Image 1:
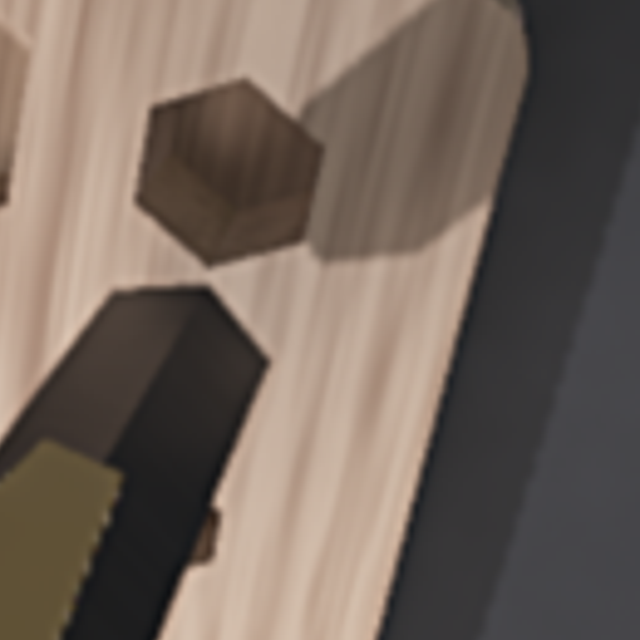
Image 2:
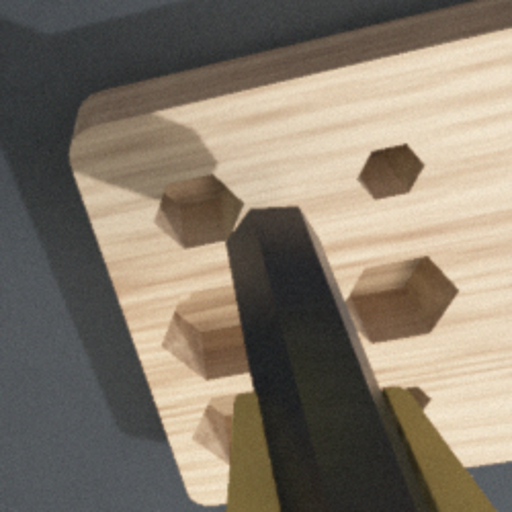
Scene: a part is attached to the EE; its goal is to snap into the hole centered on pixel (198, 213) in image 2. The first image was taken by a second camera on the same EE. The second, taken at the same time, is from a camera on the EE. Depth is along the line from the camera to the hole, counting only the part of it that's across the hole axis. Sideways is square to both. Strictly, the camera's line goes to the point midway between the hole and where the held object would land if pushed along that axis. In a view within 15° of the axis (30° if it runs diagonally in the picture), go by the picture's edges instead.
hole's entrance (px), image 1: (226, 175)
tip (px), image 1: (175, 366)
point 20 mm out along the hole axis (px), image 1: (192, 233)
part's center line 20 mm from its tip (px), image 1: (126, 454)
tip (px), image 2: (272, 240)
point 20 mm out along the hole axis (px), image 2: (204, 259)
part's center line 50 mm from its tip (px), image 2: (327, 425)
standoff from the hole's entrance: 19 mm
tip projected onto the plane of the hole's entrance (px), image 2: (259, 198)
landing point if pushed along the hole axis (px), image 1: (206, 300)
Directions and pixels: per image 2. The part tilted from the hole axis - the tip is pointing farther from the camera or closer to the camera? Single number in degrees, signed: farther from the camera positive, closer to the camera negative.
-2
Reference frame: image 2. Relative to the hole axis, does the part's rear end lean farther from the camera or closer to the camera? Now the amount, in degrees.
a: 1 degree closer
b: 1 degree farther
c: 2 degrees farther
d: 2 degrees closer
c
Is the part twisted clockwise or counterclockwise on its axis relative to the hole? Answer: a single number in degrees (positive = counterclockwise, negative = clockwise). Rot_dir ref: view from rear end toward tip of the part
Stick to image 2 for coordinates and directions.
-11
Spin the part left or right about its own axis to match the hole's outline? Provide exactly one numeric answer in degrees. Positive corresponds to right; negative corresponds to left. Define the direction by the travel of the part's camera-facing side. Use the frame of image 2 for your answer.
-11
